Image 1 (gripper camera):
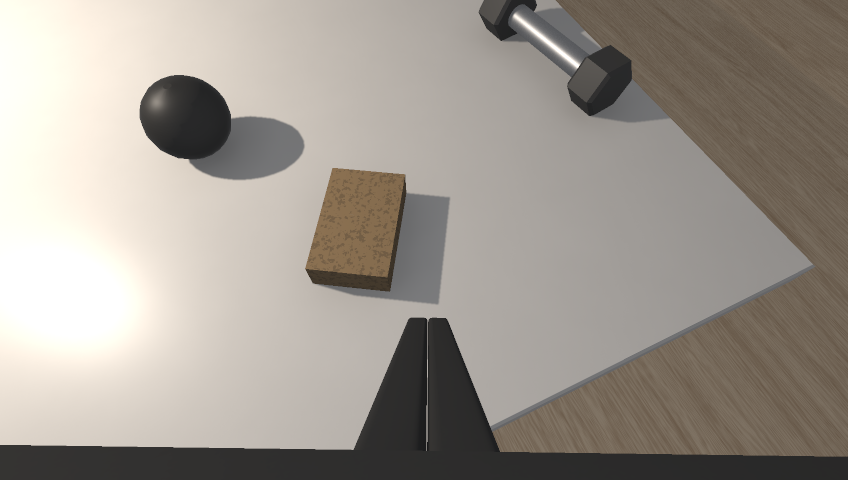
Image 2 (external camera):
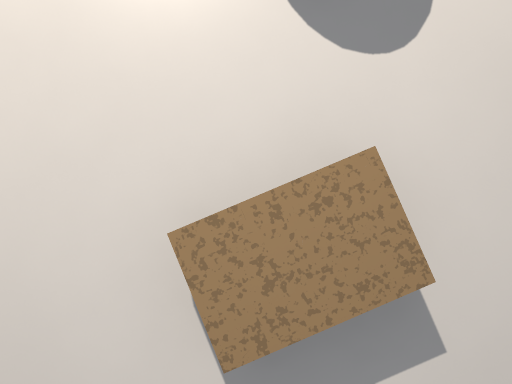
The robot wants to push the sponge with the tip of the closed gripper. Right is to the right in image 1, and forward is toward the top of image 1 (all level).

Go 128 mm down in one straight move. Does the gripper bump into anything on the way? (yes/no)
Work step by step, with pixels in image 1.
Path of the gripper's tip: (427, 328) to (427, 398)
Height above the table: 161 mm to 33 mm
Nothing is in the way.
Answer: no
